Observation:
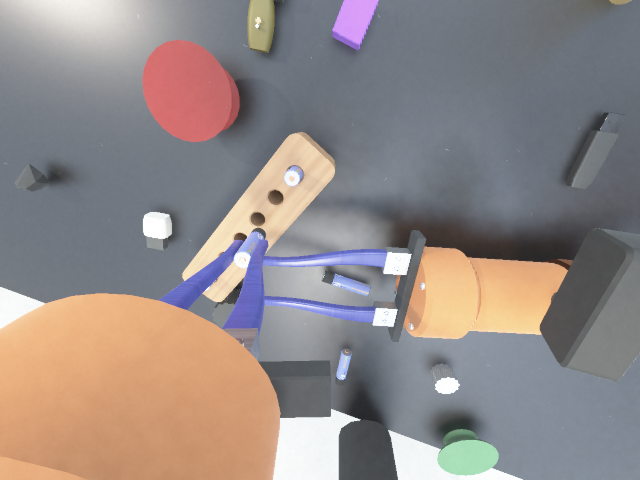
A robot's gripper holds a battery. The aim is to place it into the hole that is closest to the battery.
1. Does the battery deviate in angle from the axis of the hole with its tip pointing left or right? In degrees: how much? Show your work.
Tip at x=258, y=234
30 mm back along its center line: x=248, y=250
If it were straight, that would be at x=245, y=252
The difference has a component of 3.1 px right
At about 1.62 px/mm, that's 3.1 / 1.62 = 1.9 mm
Its tail end leans asin(1.9 / 30) = 4° that way, so its tip points left
Final answer: Left, 4°

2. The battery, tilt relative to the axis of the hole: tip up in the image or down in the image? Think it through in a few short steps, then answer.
Tip at x=258, y=234
30 mm back along its center line: x=248, y=250
If it were straight, that would be at x=245, y=252
The difference has a component of 2.3 px up in the image
At about 1.49 px/mm, that's 2.3 / 1.49 = 1.5 mm
Its tail end leans asin(1.5 / 30) = 3° that way, so its tip points down in the image
Final answer: Down

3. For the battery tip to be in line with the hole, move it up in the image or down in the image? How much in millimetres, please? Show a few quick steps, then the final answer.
Tip at x=258, y=234, hole at x=257, y=219
Gap along the axis ≈ 12.5 mm
Pushed straight in, it lands at x=263, y=228
Its miss has a component of 8.5 px down in the image
Scale that way ≈ 1.27 px/mm
Offset = 8.5 / 1.27 = 6.7 mm
Final answer: Up, 6.7 mm

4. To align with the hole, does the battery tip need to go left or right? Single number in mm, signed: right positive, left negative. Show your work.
Tip at x=258, y=234, hole at x=257, y=219
Gap along the axis ≈ 12.5 mm
Pushed straight in, it lands at x=263, y=228
Its miss has a component of 5.0 px right
Scale that way ≈ 1.32 px/mm
Offset = 5.0 / 1.32 = 3.8 mm
Final answer: -3.8
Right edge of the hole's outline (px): x=264, y=219
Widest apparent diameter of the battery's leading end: 14 px
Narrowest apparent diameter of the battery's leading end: 13 px
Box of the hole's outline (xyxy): [250, 212, 264, 226]
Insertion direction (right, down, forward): [0.06, -0.39, 0.92]
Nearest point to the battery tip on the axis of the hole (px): x=252, y=225
